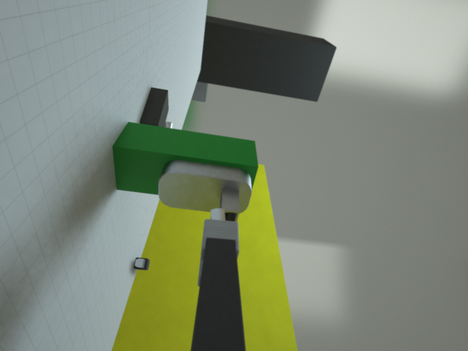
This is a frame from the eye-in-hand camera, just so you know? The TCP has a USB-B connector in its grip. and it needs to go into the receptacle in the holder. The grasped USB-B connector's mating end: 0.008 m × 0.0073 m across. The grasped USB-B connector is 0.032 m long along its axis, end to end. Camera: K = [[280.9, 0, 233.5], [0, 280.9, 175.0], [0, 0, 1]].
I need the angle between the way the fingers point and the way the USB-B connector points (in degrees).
5.2
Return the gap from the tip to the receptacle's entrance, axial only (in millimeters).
1.5
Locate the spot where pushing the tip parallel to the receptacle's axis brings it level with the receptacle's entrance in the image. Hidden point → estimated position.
[217, 211]
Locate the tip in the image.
[216, 213]
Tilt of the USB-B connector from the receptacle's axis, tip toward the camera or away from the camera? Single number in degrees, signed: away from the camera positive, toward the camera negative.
0.6
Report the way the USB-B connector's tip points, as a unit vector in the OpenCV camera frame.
[-0.10, -0.59, 0.80]
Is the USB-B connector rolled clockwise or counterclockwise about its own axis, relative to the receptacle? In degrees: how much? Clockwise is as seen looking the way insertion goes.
2.1° counterclockwise
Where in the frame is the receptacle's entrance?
[229, 217]
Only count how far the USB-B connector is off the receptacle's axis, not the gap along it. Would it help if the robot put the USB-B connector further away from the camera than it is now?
Yes
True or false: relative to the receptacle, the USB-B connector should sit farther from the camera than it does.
True
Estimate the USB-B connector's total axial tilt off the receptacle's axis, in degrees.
5.2
